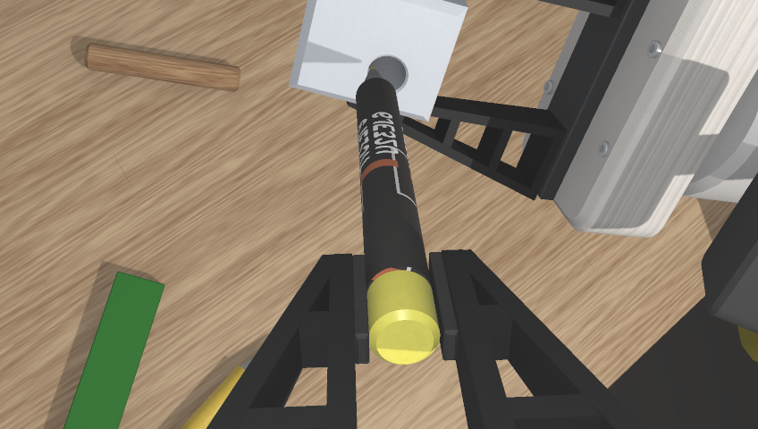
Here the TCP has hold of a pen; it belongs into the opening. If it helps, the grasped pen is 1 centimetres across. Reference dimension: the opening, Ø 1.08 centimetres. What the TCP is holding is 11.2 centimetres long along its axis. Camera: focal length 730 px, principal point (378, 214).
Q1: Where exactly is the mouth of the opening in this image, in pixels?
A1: (386, 75)
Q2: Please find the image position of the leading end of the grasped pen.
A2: (372, 67)
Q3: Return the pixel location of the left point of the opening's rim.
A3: (367, 75)
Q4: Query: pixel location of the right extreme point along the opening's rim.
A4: (405, 75)
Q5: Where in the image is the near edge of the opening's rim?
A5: (386, 56)
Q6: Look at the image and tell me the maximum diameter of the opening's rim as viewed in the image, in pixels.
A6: 39 px
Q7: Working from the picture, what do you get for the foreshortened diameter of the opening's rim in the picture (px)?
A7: 36 px
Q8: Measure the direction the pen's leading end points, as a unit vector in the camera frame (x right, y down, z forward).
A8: [-0.05, -0.51, 0.86]
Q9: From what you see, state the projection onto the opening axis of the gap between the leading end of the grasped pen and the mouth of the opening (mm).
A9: 3.3 mm
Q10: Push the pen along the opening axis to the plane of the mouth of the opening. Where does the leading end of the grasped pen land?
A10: (372, 63)
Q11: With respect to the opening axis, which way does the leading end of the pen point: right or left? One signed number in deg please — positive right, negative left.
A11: -3.0
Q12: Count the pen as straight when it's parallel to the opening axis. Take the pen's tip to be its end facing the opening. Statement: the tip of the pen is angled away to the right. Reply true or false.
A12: false
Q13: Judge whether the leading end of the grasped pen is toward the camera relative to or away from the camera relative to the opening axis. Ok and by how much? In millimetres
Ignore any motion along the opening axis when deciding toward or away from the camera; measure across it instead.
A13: Toward, 3.6 mm
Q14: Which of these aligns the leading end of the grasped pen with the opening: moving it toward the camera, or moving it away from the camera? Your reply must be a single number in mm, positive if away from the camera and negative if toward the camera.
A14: 3.6
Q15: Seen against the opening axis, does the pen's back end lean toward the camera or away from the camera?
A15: Toward
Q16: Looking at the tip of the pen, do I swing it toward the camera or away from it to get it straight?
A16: Toward
